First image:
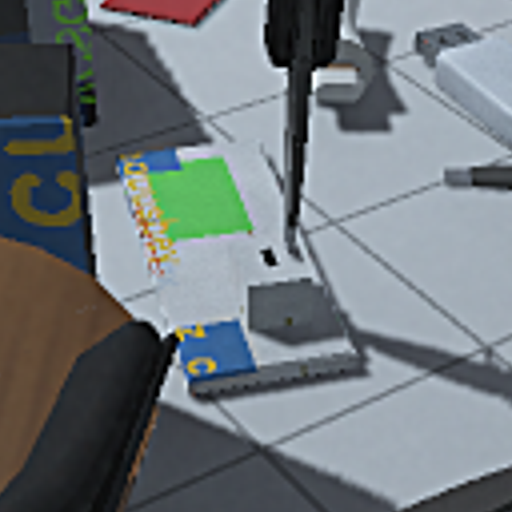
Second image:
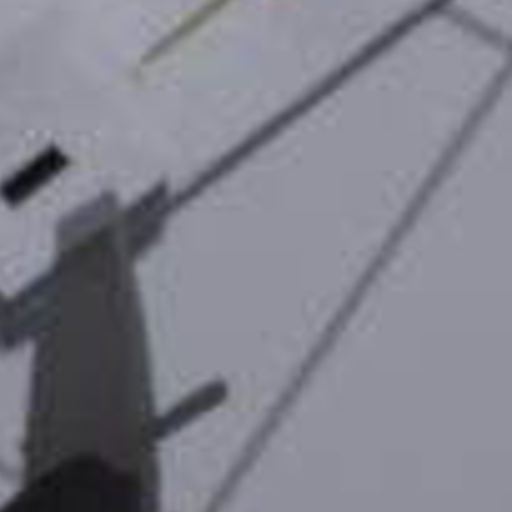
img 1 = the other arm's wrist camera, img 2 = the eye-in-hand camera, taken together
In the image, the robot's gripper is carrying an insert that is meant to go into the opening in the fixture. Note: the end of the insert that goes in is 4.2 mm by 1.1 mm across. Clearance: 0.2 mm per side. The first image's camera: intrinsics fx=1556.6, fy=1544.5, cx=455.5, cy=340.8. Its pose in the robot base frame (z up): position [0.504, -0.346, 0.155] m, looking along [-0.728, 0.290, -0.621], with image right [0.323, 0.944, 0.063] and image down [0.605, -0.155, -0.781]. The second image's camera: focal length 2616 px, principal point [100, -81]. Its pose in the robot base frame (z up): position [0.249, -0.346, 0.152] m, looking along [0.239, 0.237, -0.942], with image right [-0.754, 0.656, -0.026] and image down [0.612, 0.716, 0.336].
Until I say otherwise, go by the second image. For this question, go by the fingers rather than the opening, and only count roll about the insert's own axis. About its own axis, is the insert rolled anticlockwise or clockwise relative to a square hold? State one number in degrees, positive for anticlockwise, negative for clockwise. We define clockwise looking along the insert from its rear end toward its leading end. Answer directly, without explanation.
0
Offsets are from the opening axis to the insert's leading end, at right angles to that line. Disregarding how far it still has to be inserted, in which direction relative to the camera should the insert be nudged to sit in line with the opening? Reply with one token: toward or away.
toward
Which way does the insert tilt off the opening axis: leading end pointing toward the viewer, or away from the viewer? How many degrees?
2° toward
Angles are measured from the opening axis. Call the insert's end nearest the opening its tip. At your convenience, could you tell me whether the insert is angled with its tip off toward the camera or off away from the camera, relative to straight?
Toward
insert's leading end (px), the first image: [288, 246]
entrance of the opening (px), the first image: [269, 257]
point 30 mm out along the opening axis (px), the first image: [267, 97]
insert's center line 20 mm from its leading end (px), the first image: [295, 141]
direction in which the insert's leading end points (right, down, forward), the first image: [-0.12, 0.79, 0.61]
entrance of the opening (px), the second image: [33, 176]
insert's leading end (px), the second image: [87, 209]
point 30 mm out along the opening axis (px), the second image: [3, 429]
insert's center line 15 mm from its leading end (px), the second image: [88, 337]
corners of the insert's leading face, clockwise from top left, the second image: [55, 221], [110, 185], [120, 197], [65, 233]
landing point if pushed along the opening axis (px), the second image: [88, 203]
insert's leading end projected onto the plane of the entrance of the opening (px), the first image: [288, 250]
